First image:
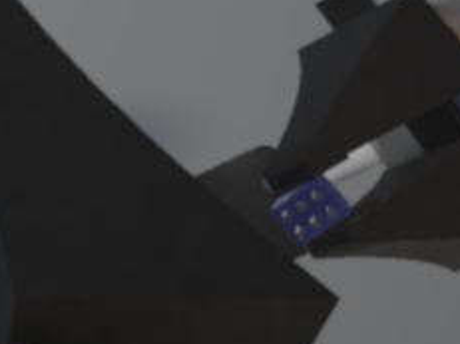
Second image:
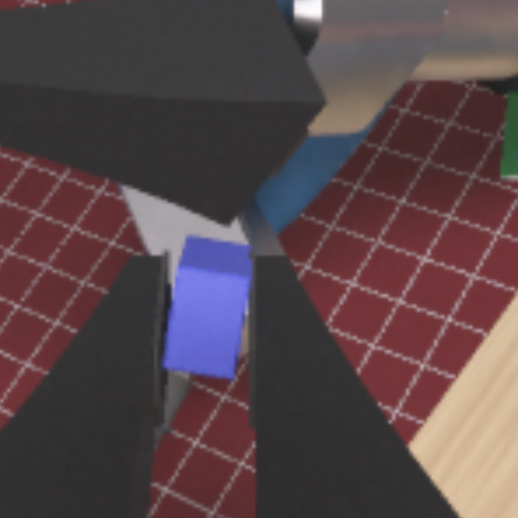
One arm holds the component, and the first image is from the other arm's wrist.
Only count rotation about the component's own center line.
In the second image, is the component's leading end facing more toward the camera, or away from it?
Away
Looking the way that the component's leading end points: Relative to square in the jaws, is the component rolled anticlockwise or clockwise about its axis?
Clockwise
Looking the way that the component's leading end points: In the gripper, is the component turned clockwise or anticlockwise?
Clockwise
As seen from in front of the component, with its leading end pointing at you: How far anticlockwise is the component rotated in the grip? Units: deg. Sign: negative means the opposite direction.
9.4
